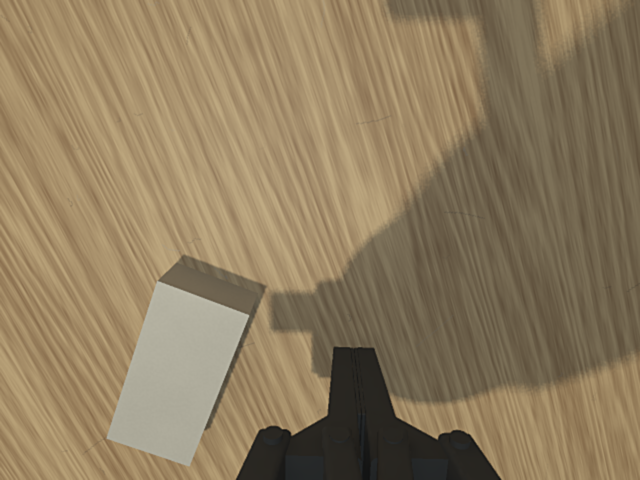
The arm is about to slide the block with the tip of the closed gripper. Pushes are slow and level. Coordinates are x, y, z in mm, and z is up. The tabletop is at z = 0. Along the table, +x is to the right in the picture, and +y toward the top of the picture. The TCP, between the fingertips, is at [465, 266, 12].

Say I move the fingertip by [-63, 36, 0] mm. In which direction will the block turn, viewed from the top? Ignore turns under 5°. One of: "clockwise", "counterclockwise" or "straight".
counterclockwise

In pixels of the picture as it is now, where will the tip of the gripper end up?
[152, 275]

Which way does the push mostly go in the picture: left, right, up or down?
left

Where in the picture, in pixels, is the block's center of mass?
[183, 365]

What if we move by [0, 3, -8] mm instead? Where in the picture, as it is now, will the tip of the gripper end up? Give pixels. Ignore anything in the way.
[351, 357]
